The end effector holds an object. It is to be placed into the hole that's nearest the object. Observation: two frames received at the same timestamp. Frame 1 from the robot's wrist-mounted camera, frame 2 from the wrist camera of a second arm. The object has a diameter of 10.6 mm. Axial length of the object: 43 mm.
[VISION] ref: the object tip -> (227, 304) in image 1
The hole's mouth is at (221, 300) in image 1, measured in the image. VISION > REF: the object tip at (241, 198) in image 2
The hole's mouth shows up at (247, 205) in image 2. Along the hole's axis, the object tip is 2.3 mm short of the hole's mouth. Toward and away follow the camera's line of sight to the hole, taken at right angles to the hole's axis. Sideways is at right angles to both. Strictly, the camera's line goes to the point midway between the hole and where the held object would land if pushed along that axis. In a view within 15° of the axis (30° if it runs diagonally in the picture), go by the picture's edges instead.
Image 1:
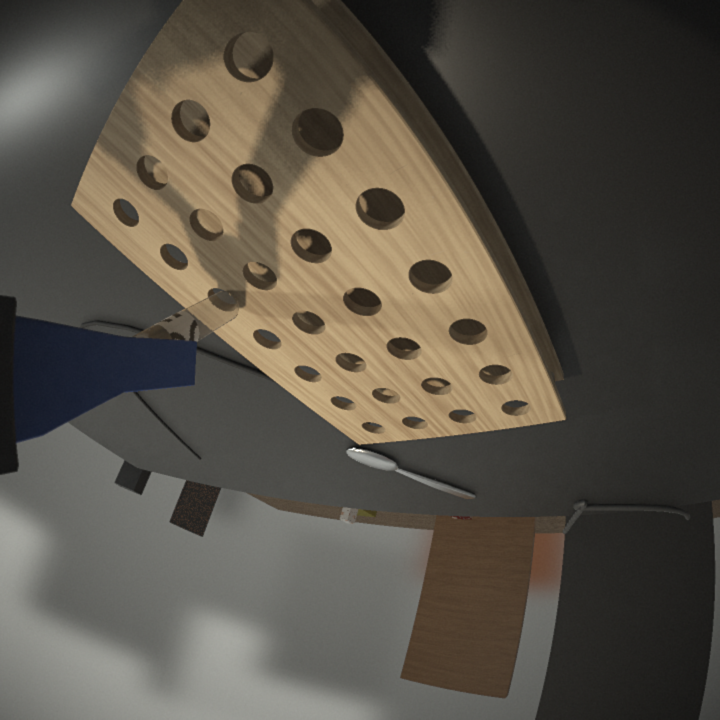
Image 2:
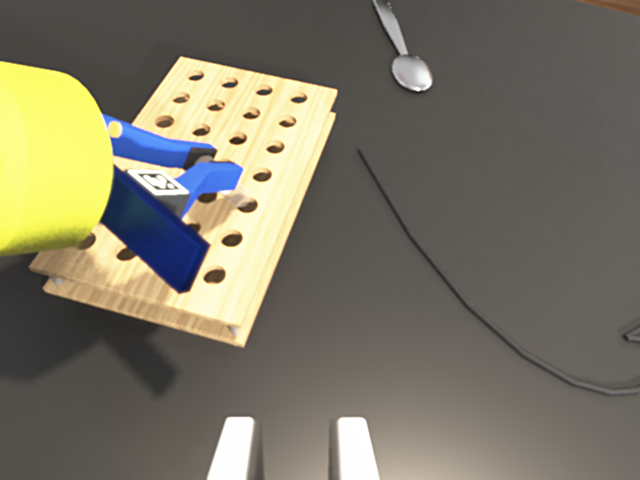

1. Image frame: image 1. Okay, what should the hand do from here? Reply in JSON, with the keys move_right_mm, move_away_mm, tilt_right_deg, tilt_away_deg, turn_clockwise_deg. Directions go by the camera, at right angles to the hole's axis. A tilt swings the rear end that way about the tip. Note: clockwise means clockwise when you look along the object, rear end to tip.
{"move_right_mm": -2.6, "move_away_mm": 3.0, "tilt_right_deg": 20, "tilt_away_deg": 18, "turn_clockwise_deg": 0}
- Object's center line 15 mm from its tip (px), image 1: (199, 320)
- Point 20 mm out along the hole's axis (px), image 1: (194, 344)
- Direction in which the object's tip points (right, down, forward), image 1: [0.31, -0.43, 0.85]
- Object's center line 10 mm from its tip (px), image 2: (234, 191)
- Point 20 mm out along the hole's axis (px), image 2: (244, 179)
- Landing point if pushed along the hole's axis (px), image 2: (242, 201)
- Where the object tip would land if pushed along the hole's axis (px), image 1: (230, 300)
